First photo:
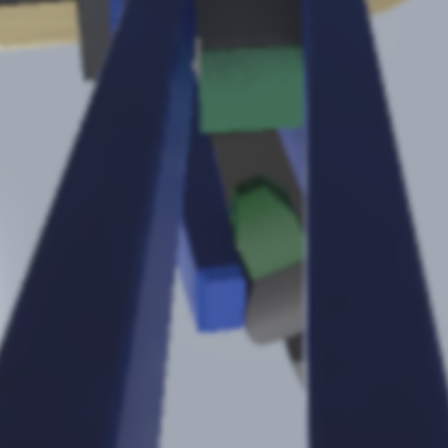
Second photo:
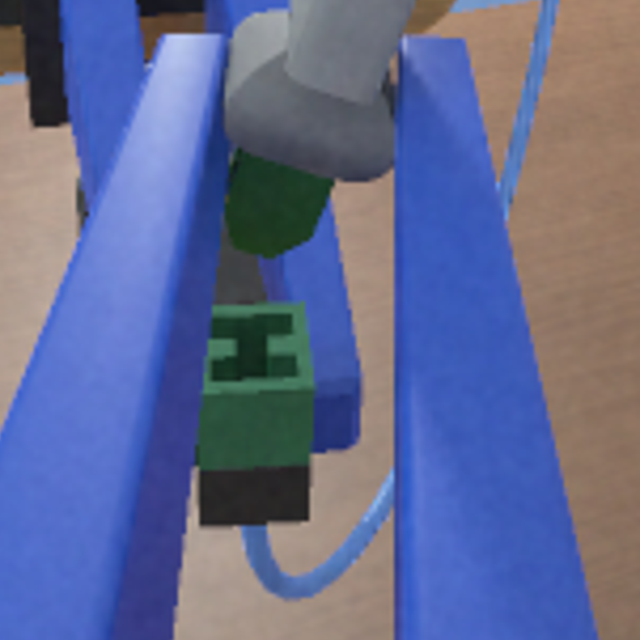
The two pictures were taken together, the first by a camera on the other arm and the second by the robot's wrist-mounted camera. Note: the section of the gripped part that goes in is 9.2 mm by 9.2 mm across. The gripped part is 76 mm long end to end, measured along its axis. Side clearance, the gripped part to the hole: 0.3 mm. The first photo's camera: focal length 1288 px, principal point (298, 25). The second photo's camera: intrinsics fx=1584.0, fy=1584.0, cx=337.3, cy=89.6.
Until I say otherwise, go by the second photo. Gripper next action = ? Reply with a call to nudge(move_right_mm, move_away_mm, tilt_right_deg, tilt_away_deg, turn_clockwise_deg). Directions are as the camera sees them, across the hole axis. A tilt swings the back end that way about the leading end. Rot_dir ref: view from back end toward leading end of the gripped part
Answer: nudge(0.0, 4.9, -18, -13, -8)

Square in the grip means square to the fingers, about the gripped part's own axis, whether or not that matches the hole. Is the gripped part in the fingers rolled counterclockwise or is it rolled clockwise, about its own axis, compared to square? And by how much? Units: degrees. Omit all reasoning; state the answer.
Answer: Counterclockwise, 2°
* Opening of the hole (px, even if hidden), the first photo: (250, 97)
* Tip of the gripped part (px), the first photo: (249, 185)
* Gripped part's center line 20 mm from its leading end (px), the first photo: (296, 292)
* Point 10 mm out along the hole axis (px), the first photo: (252, 154)
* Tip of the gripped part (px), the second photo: (252, 244)
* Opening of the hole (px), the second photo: (252, 346)
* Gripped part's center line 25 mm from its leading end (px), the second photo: (337, 28)
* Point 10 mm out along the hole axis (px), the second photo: (252, 283)
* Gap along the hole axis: 20.5 mm
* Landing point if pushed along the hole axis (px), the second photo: (251, 380)
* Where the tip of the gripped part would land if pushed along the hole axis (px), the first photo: (246, 73)

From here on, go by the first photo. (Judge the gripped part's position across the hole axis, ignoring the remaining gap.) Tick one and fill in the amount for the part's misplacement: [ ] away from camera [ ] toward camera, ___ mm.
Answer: Away from camera, 4.8 mm

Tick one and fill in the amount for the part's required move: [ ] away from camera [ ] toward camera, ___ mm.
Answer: Toward camera, 4.8 mm
